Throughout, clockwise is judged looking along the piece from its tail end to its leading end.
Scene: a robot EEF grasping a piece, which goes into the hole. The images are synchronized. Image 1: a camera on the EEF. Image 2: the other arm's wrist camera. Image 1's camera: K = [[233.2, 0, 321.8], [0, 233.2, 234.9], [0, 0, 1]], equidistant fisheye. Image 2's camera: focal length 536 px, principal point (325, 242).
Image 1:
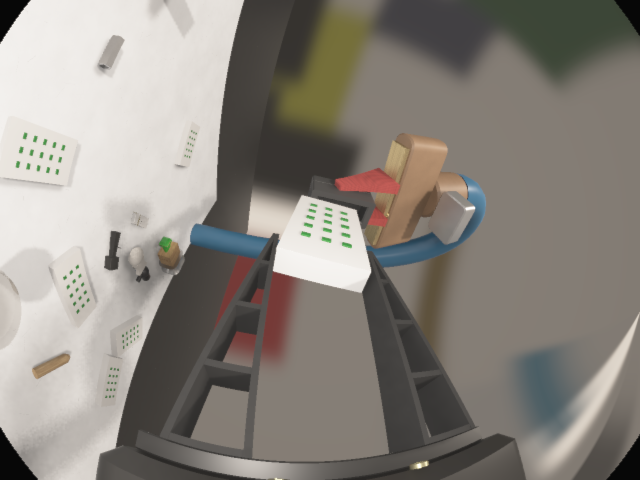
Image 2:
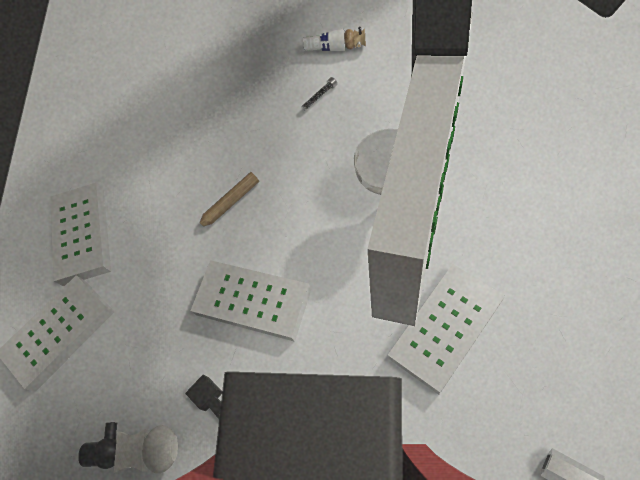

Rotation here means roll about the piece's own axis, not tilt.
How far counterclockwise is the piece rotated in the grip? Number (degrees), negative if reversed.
-1

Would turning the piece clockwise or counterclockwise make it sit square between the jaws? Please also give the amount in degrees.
Counterclockwise, 1°
